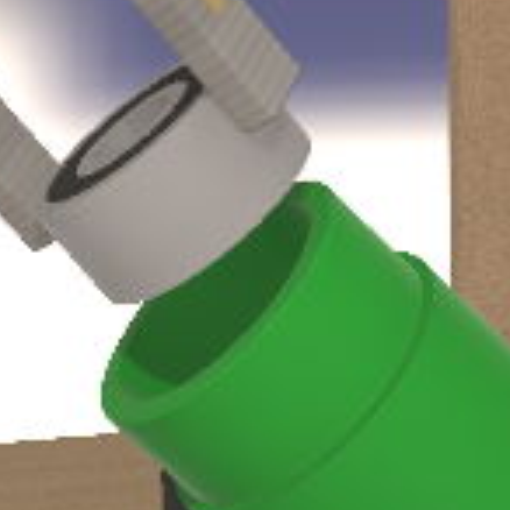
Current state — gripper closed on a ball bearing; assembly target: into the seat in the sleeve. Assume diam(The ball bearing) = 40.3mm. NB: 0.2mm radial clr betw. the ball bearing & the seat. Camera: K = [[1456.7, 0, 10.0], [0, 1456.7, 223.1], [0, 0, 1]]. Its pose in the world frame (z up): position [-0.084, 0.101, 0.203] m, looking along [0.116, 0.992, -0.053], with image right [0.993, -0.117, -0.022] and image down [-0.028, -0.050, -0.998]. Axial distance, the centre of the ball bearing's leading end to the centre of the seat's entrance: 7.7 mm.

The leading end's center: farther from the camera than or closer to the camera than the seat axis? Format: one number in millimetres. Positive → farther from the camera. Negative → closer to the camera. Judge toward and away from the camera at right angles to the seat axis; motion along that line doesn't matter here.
5.8
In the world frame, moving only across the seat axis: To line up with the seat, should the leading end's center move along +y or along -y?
-y
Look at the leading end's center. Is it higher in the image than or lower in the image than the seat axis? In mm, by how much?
8.6 mm higher
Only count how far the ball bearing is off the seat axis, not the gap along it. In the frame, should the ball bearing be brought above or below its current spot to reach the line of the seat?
Below
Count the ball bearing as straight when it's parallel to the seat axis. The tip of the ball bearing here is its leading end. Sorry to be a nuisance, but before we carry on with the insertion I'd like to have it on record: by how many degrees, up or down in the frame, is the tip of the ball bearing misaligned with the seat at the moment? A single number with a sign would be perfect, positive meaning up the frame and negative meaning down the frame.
-6.2°
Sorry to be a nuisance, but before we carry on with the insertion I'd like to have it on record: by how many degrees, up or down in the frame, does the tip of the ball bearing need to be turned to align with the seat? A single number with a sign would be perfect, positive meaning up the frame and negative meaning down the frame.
+6.2°
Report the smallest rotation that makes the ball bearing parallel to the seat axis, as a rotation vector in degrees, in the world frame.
[0, -6, 0]
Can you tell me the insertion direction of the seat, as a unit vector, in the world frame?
[0.73, 0.09, -0.68]
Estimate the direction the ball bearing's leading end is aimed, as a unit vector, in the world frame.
[0.65, 0.09, -0.76]
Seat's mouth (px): [210, 297]
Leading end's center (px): [205, 217]
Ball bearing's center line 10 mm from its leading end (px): [165, 170]
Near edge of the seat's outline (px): [244, 333]
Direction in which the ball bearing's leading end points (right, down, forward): [0.65, 0.73, 0.20]
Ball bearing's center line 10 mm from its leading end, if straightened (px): [161, 175]
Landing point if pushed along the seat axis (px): [239, 249]
